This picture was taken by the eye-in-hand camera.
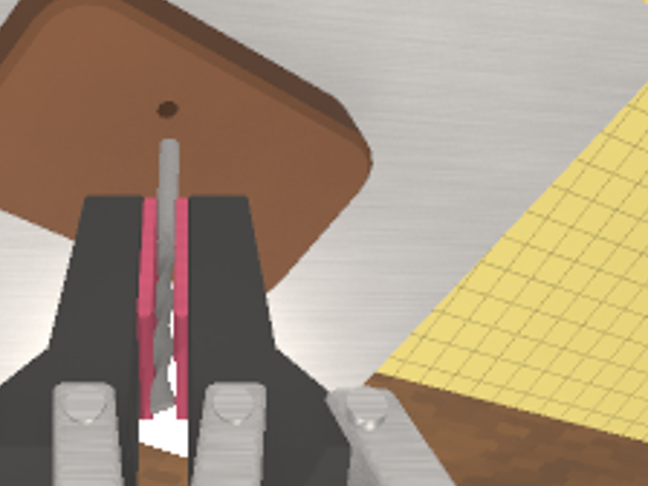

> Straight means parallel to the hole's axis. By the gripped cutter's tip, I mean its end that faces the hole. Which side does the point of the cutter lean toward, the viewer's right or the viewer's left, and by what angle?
The viewer's right, 12°
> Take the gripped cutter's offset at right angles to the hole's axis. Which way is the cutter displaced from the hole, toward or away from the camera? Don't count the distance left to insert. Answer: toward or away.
away
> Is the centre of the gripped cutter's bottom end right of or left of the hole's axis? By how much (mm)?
Left, 1.6 mm
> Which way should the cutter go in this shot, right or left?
It should go right.
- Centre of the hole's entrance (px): (168, 110)
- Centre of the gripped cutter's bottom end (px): (169, 144)
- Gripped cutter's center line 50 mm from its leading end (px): (163, 385)
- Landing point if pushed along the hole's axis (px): (161, 119)
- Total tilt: 12°
